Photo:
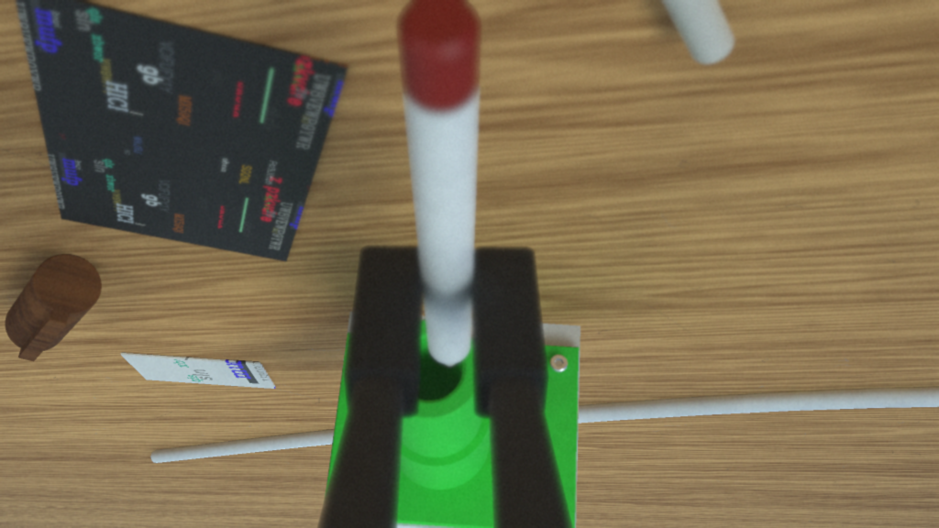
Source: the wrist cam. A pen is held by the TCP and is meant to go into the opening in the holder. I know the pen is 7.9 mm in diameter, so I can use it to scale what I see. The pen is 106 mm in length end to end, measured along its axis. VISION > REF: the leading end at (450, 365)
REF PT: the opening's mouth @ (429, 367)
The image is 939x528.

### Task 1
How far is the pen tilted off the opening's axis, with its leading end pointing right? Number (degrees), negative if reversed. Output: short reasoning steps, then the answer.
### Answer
Leading end at (450, 365)
50 mm back along its center line: (446, 263)
If it were straight, that would be at (440, 256)
The difference has a component of 5.5 px right
At about 6.69 px/mm, that's 5.5 / 6.69 = 0.8 mm
Its back end leans asin(0.8 / 50) = 1° that way, so its leading end points left
Final answer: -1
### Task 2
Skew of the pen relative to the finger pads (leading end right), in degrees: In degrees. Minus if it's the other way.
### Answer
1
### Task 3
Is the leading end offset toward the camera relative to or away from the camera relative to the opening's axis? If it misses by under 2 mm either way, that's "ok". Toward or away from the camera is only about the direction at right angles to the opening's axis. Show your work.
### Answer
Leading end at (450, 365), opening at (429, 367)
Gap along the axis ≈ 7.4 mm
Pushed straight in, it lands at (451, 376)
Its miss has a component of 11.7 px toward the camera
Scale that way ≈ 4.61 px/mm
Offset = 11.7 / 4.61 = 2.5 mm
Final answer: toward
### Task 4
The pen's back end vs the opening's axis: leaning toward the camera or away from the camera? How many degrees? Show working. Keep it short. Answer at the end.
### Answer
If it were straight, the pen would be seen about 19° from end-on
It's seen about 18° from end-on
Its back end leans 19 - 18 = 1° toward the camera, so its leading end points away from the camera
Final answer: 1 degree toward
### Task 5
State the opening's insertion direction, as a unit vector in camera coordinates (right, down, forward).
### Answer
[0.01, 0.42, 0.91]
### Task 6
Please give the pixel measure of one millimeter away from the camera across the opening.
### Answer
4.6
